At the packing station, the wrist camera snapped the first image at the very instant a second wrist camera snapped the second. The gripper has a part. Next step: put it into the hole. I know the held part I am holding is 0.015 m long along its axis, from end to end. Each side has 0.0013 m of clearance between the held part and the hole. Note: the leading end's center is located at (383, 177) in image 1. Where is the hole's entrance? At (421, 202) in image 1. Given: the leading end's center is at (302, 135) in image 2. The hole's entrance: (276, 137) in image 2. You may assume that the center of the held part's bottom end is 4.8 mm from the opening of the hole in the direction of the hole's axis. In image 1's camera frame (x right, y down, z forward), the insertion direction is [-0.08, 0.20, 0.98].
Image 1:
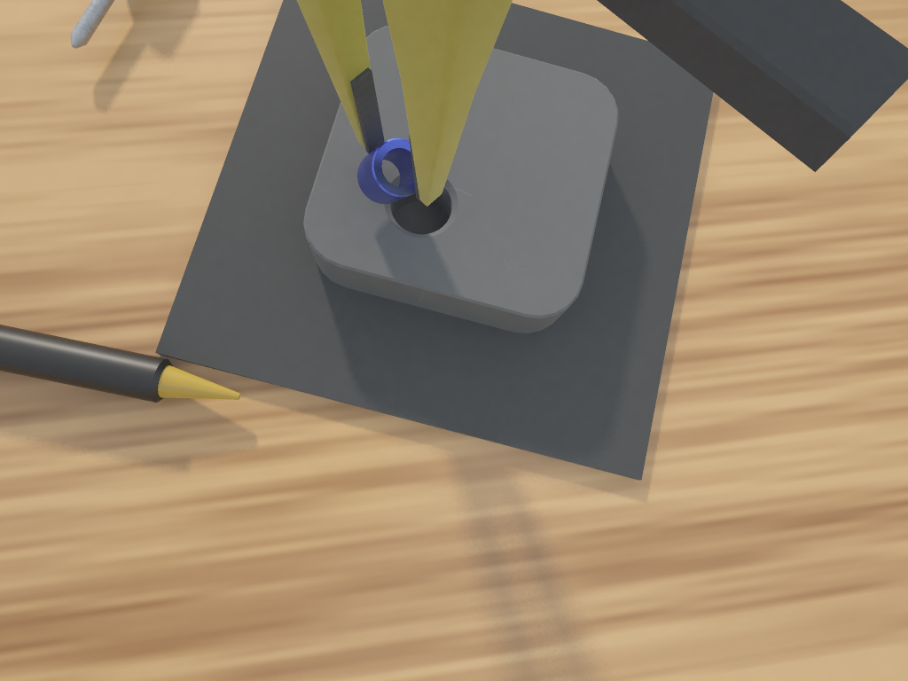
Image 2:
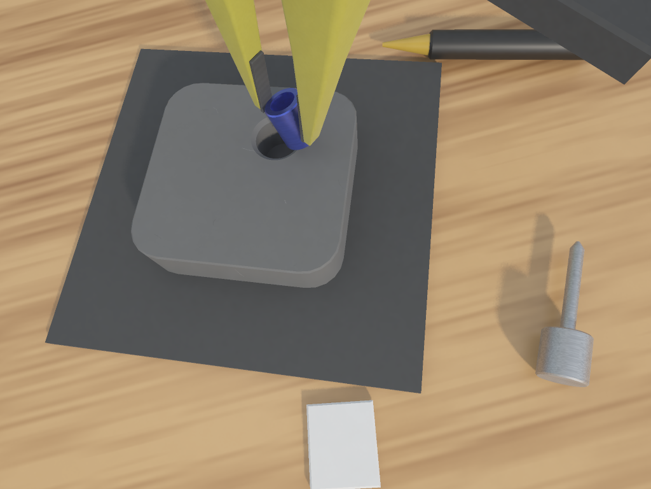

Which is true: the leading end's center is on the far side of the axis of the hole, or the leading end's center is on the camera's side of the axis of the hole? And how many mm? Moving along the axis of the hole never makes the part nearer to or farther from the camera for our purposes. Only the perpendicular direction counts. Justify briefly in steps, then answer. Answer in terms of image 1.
Image 1: leading end at (383, 177), hole at (421, 202)
Image 2: leading end at (302, 135), hole at (276, 137)
Let g be the gap along the axis, d the offset away from image 1's camera, and s the offset to the right in image 1
s ≈ -9.3 mm
In image 1 it looks 5.2 mm out along the axis: 0.4 g + 0.91 d + 0.06 s = 5.2
In image 2 it looks -2.2 mm out along the axis: 0.57 g - 0.81 d + 0.15 s = -2.2
Solving: g = 4.7 mm, d = 4.3 mm
Answer: Far side, 4.3 mm
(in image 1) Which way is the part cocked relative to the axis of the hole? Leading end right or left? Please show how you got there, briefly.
Leading end at (383, 177)
10 mm back along its center line: (394, 170)
If it were straight, that would be at (382, 157)
The difference has a component of 12.4 px right
At about 4.44 px/mm, that's 12.4 / 4.44 = 2.8 mm
Its top leans asin(2.8 / 10) = 16° that way, so its leading end points left
Answer: Left
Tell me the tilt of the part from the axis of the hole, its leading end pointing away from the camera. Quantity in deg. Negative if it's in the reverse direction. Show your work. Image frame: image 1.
Leading end at (383, 177)
10 mm back along its center line: (394, 170)
If it were straight, that would be at (382, 157)
The difference has a component of 11.4 px towards the camera
At about 4.09 px/mm, that's 11.4 / 4.09 = 2.8 mm
Its top leans asin(2.8 / 10) = 16° that way, so its leading end points away from the camera
Answer: 16
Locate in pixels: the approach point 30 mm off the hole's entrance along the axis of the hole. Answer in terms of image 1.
(425, 142)
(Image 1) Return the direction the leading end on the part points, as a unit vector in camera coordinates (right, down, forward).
[-0.35, -0.09, 0.93]
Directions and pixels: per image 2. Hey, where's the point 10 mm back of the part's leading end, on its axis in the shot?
(289, 113)
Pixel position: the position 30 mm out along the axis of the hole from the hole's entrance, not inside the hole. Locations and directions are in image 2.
(257, 79)
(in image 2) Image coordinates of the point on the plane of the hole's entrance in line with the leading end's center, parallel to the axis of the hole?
(304, 143)
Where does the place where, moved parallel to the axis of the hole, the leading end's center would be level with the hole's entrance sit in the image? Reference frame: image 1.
(383, 186)
